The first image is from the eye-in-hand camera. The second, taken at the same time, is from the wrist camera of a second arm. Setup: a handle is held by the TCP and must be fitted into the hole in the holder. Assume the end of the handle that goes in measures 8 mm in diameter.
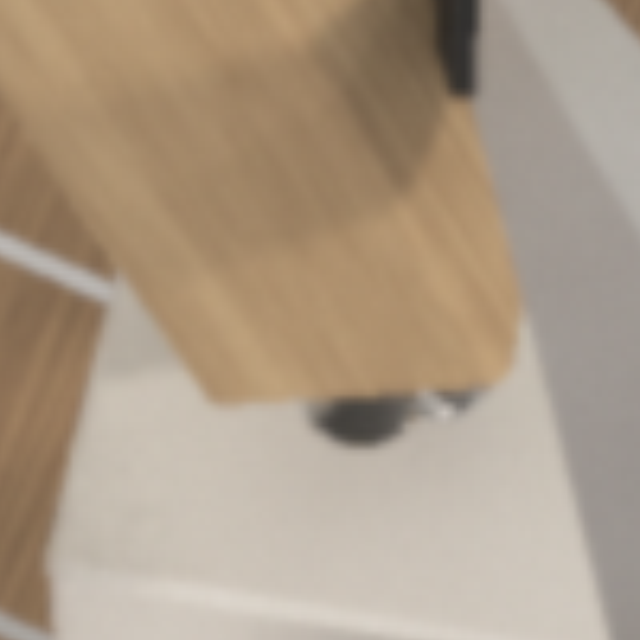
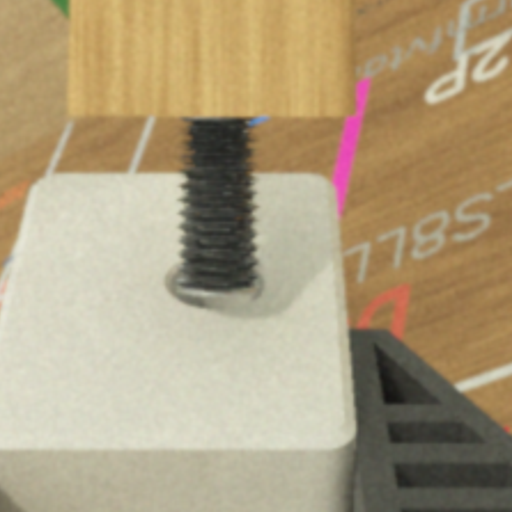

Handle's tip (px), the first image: (453, 381)
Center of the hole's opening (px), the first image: (359, 393)
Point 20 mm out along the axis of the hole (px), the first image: (375, 254)
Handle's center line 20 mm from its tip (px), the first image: (363, 236)
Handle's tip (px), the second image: (217, 291)
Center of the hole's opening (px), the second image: (217, 279)
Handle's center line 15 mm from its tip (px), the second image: (218, 132)
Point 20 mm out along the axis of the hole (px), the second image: (215, 99)
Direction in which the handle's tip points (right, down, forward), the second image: [0.00, 1.00, -0.02]
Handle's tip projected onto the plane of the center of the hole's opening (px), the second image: (218, 323)
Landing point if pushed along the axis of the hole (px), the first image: (449, 405)
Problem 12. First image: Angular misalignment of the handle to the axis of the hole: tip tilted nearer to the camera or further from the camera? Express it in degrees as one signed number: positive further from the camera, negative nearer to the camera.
-1
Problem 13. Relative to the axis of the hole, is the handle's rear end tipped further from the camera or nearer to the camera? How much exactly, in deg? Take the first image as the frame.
Further, 1 degree
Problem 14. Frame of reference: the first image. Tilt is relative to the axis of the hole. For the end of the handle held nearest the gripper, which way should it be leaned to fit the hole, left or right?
right
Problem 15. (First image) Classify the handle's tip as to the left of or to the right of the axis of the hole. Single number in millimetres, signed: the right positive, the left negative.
8
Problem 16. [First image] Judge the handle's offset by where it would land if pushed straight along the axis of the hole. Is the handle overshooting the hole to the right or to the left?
right
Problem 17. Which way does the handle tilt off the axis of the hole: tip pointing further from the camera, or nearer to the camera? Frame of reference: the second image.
Nearer
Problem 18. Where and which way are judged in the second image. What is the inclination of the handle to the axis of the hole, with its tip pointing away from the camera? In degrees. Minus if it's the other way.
-26
